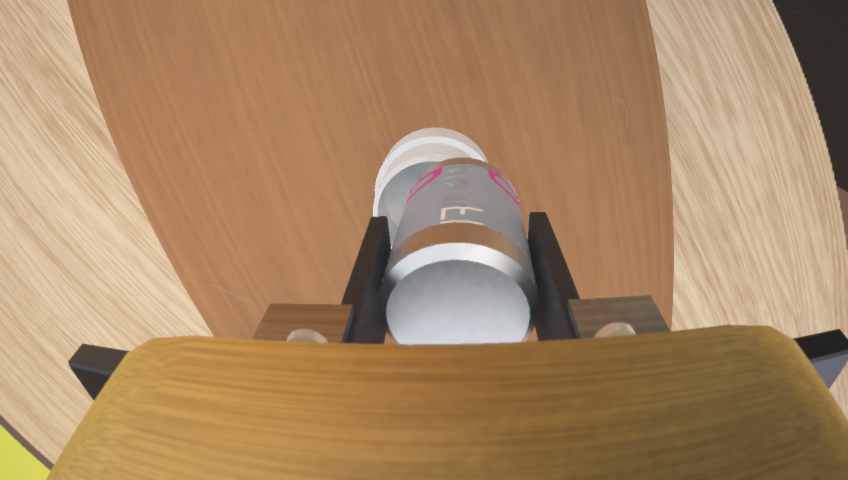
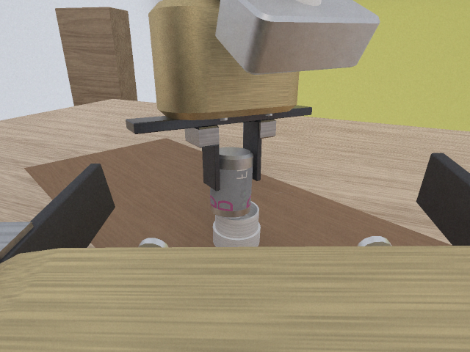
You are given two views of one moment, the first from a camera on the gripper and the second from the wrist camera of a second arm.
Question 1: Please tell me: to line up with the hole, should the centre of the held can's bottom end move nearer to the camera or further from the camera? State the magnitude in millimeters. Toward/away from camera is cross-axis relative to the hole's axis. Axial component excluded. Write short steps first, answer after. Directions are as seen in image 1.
Image 1: leading end at (462, 207), hole at (433, 215)
Image 2: leading end at (230, 210), hole at (237, 208)
Let g be the gap along the axis, d the offset away from image 1's camera, and s the offset to the right in image 1
s ≈ 8.3 mm
In image 1 it looks -3.0 mm out along the axis: 0.4 g + 0.91 d - 0.08 s = -3.0
In image 2 it looks -1.8 mm out along the axis: 0.87 g + 0.43 d - 0.26 s = -1.8
Solving: g = 2.1 mm, d = -3.5 mm
Final answer: 3.5 mm further

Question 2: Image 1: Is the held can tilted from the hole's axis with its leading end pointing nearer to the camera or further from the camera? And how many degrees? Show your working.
If it were straight, the held can would be seen about 22° from end-on
It's seen about 26° from end-on
Its rear end leans 26 - 22 = 4° further from the camera, so its leading end points nearer to the camera
Final answer: 4 deg nearer

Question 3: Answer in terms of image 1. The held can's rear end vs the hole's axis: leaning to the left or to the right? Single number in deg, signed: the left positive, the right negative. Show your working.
Leading end at (462, 207)
30 mm back along its center line: (460, 269)
If it were straight, that would be at (467, 260)
The difference has a component of 6.5 px to the left
At about 4.71 px/mm, that's 6.5 / 4.71 = 1.4 mm
Its rear end leans asin(1.4 / 30) = 3° that way, so its leading end points to the right
Final answer: 3
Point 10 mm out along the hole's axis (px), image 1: (431, 230)
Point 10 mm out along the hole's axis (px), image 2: (237, 197)
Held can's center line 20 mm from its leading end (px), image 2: (230, 186)
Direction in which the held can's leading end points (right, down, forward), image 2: [-0.03, 0.95, 0.32]
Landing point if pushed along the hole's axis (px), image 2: (230, 213)
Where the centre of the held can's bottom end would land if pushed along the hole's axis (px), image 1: (462, 204)

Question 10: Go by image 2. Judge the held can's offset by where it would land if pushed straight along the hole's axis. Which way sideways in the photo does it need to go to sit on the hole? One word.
right

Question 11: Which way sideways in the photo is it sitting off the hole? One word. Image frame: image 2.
left
